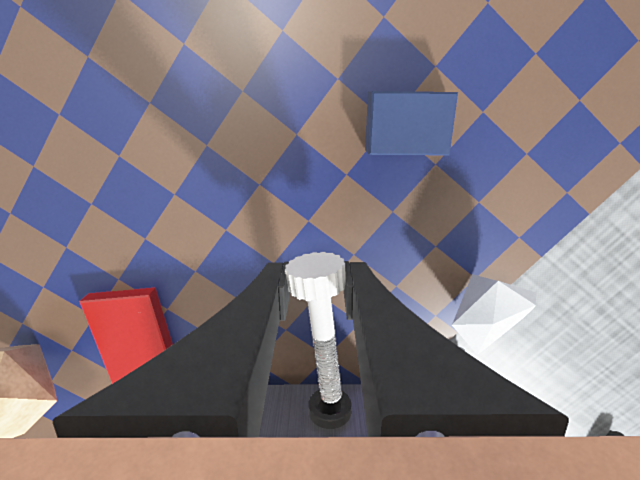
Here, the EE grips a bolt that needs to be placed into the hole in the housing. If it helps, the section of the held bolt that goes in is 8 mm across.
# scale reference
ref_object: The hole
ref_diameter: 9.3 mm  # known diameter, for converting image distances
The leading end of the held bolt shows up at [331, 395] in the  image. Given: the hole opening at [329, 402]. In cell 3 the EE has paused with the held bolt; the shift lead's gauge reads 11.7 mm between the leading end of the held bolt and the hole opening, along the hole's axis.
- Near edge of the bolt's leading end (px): [331, 403]
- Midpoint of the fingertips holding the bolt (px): [316, 276]
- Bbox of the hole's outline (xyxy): [318, 394, 341, 411]
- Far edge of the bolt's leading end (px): [331, 387]
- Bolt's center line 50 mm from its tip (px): [316, 277]
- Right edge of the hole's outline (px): [341, 402]
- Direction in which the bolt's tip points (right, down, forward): [0.11, 0.92, 0.37]
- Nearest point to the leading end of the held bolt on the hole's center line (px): [329, 380]
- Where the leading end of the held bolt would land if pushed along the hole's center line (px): [331, 418]
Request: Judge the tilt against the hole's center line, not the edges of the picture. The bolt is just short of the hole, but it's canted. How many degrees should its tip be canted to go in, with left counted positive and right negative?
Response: +6°
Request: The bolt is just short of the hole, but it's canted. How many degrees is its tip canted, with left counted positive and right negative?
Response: -6°
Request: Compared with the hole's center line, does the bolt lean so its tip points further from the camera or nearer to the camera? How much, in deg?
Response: Further, 1°
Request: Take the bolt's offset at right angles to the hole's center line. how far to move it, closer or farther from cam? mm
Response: farther, 7.8 mm
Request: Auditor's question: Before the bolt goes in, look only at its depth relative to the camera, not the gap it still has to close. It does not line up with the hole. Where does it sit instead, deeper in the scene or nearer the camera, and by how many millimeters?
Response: Nearer the camera, 7.8 mm
